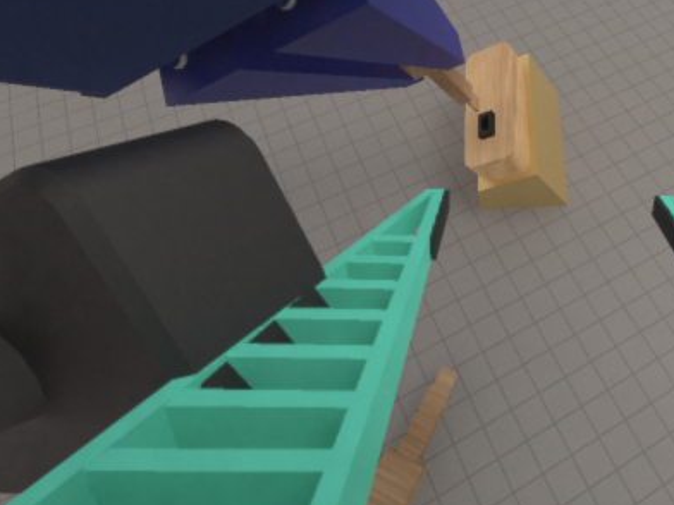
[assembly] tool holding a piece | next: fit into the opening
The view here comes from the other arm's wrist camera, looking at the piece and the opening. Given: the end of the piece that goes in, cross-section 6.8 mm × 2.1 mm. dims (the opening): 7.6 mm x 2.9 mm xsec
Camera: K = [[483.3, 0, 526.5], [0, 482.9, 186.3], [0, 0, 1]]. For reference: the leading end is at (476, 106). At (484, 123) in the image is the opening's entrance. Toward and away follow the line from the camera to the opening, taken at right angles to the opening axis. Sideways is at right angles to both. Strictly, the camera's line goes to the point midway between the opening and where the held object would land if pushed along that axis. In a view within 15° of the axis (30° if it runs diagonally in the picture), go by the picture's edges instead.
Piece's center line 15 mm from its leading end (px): (455, 85)
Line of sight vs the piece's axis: 49 degrees

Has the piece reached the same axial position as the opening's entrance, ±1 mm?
No
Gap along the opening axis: 3.0 mm
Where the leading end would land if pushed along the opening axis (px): (480, 109)

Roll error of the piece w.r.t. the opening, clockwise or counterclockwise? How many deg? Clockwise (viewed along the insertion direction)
Can't tell exactly from this view: probably between 30 degrees clockwise and 5 degrees counterclockwise. I'd look again from closer, or from another side.

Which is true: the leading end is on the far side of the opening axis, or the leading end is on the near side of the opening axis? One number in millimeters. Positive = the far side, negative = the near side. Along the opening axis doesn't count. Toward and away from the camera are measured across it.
7.3

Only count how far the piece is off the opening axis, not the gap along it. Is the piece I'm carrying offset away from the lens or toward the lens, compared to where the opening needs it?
It's offset away from the lens.

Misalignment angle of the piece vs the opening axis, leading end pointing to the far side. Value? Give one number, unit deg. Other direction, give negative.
-1
